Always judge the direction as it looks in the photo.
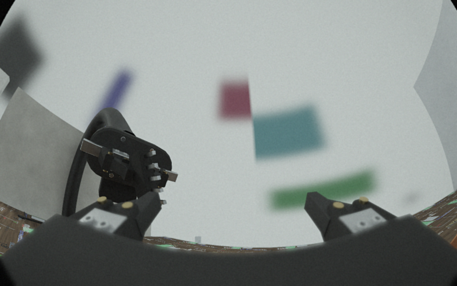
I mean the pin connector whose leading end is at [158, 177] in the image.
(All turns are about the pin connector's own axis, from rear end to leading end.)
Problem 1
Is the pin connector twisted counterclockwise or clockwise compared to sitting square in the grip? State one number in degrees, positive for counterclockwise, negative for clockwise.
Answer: +25
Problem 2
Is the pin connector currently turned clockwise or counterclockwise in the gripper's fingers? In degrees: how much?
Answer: 25° counterclockwise
